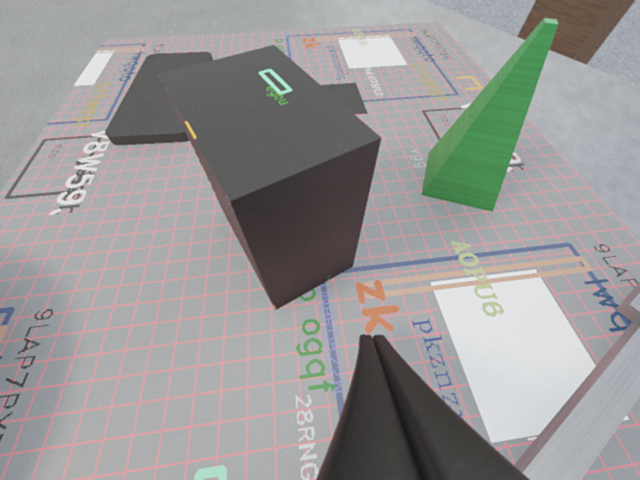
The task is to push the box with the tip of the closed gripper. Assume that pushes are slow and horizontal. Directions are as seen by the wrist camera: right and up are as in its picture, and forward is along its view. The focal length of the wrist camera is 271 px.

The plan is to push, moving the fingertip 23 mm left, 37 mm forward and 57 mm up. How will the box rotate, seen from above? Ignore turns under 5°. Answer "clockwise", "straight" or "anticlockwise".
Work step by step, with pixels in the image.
The push goes from (371, 348) to (321, 231).
In the image, it goes mostly up.
The center of mass is at (274, 189). Projected to the push's height, it's at (282, 227).
The push's line passes right of the center of mass.
Pushing up, right of the center of mass, turns it counterclockwise.
Answer: anticlockwise

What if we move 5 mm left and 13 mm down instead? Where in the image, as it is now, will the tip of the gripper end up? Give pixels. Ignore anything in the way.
(360, 375)

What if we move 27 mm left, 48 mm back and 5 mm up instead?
(311, 397)

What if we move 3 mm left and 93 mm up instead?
(364, 151)

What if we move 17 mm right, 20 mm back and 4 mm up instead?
(424, 359)

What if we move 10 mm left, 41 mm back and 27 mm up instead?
(362, 315)
